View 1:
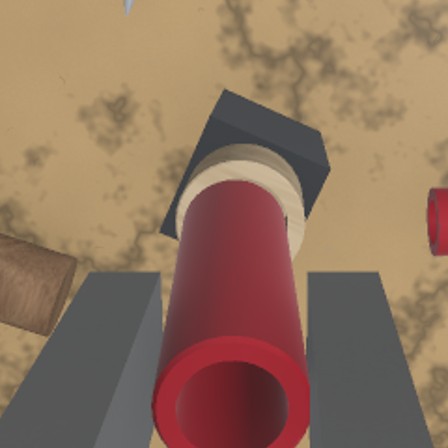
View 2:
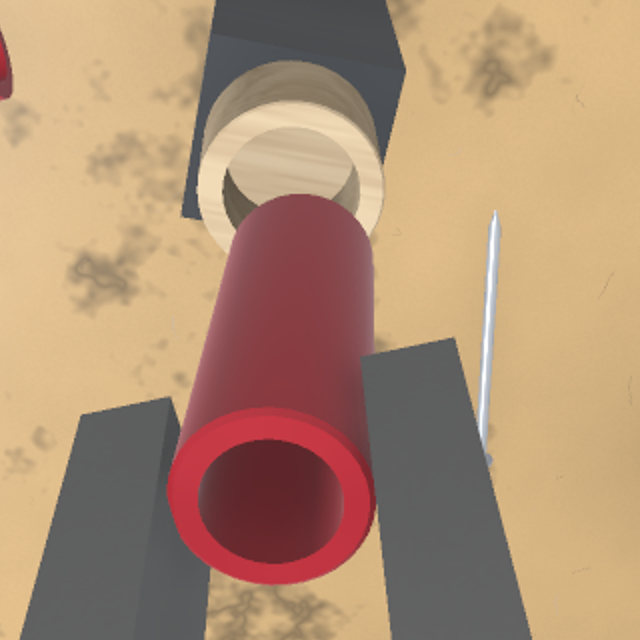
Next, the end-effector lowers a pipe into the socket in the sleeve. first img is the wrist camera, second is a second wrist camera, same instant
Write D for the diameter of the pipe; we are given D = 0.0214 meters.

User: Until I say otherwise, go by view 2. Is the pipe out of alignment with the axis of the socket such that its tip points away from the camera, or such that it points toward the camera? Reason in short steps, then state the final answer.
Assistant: If it were straight, the pipe would be seen about 26° from end-on
It's seen about 22° from end-on
Its tail end leans 26 - 22 = 4° toward the camera, so its tip points away from the camera
So: Away

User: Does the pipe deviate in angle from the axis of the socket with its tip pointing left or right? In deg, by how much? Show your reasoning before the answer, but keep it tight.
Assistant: Tip at [301, 263]
50 mm back along its center line: [280, 426]
If it were straight, that would be at [309, 453]
The difference has a component of 27.7 px left
At about 8.84 px/mm, that's 27.7 / 8.84 = 3.1 mm
Its tail end leans asin(3.1 / 50) = 4° that way, so its tip points right
So: Right, 4°

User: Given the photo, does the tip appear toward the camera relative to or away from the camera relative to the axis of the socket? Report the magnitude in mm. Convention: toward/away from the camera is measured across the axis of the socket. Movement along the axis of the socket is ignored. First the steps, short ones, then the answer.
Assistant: View 2: tip at [301, 263], socket at [291, 193]
View 1: tip at [234, 228], socket at [240, 224]
Let g be the gap along the axis, d the offset away from view 2's camera, and s the offset to the right in view 2
s ≈ 1.1 mm
In view 2 it looks 10.2 mm out along the axis: 0.38 g + 0.92 d - 0.01 s = 10.2
In view 1 it looks 1.1 mm out along the axis: 0.28 g - 0.96 d - 0.02 s = 1.1
Solving: g = 17.4 mm, d = 3.9 mm
So: Away, 3.9 mm

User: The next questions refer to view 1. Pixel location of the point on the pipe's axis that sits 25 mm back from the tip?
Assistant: [233, 279]

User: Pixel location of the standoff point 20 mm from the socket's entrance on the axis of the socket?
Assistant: [235, 251]

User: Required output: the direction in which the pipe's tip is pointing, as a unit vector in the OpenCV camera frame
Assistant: [-0.05, -0.32, 0.95]

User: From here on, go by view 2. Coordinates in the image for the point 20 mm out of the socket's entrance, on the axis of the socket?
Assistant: [293, 246]

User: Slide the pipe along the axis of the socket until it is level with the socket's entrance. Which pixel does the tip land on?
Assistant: [299, 216]

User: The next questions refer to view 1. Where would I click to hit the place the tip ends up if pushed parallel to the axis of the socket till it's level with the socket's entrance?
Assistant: [238, 207]

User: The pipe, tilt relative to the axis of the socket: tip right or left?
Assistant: Left

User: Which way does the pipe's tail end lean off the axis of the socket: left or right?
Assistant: Right
